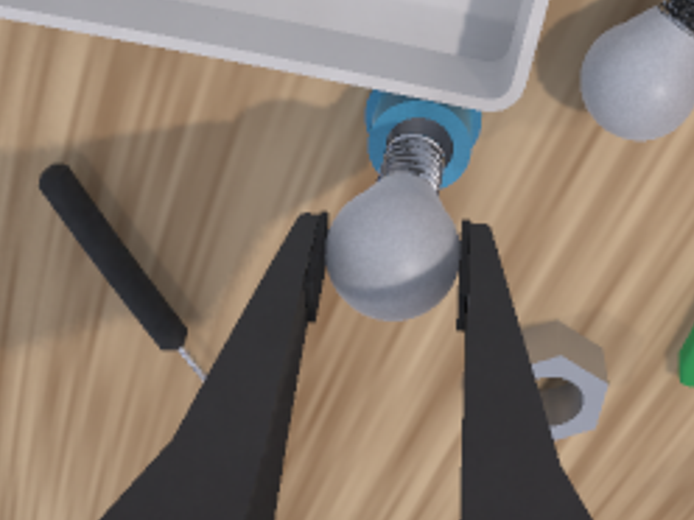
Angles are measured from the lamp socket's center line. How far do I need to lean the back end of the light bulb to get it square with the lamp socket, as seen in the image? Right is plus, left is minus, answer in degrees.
4°

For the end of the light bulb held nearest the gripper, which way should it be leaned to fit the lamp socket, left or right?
right

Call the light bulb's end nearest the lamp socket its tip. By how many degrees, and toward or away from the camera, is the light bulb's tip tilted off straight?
13 degrees, toward the camera.

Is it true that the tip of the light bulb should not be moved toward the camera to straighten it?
Yes
